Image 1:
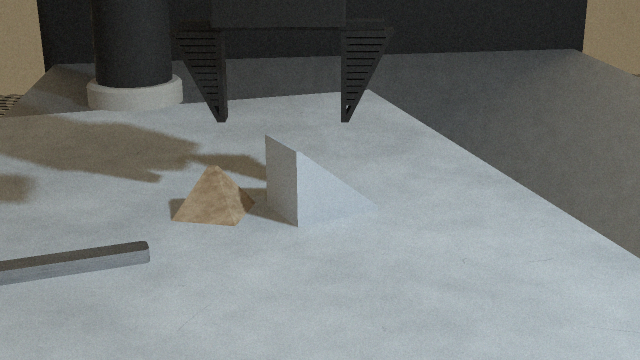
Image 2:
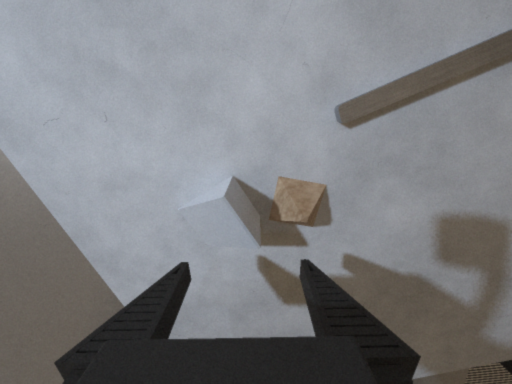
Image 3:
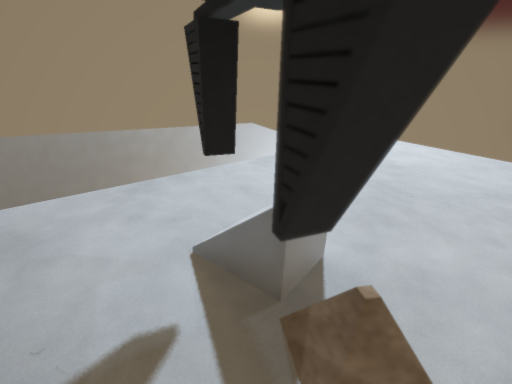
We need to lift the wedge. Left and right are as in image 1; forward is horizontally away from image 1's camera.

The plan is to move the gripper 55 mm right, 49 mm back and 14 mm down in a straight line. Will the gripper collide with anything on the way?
Yes.
